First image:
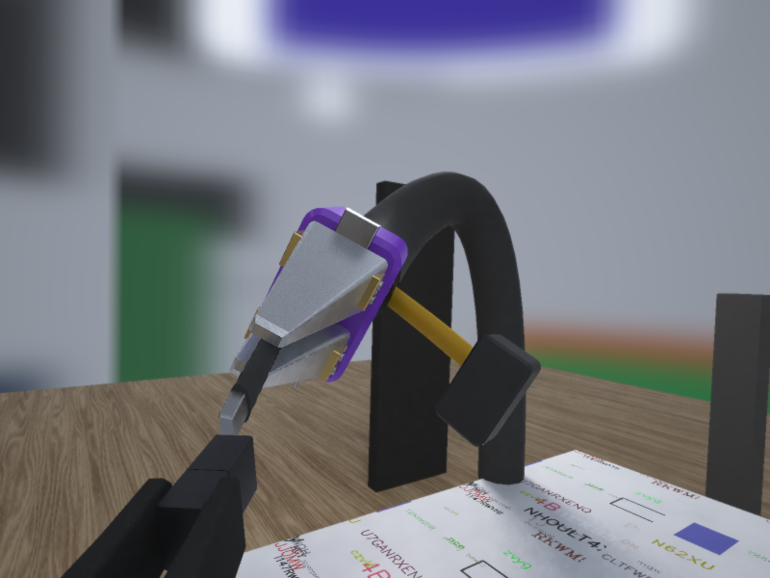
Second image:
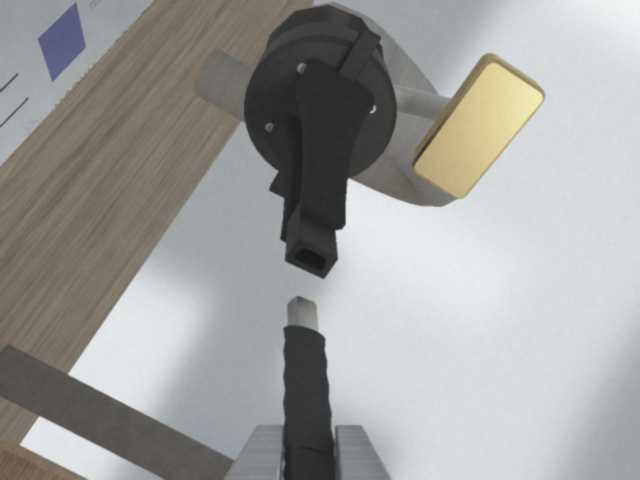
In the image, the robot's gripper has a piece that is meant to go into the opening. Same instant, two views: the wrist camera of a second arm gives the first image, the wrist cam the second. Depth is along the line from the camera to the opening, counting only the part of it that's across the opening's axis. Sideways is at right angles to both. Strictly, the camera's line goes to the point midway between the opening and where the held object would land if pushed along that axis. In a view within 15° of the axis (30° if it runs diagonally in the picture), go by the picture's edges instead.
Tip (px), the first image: [226, 429]
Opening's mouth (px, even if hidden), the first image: [236, 462]
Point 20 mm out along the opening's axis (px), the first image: [265, 419]
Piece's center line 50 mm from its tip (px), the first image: [270, 345]
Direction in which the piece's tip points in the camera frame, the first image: [0.02, 0.32, -0.95]
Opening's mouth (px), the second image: [311, 259]
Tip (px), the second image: [303, 302]
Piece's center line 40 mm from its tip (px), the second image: [308, 431]
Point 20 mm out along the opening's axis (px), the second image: [311, 300]
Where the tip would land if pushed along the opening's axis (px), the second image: [303, 278]
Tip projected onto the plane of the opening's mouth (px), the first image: [205, 456]
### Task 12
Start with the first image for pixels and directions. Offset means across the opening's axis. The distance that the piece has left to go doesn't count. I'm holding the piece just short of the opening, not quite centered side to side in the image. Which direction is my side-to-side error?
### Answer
Leftward.
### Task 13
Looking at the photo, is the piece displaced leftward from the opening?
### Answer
Yes
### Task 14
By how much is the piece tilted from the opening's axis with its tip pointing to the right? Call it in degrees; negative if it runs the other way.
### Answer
8
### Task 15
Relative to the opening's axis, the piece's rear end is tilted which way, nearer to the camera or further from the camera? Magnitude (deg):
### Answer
Nearer, 1°
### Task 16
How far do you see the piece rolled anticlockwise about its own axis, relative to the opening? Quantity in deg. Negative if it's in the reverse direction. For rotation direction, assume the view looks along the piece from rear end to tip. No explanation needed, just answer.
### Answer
0
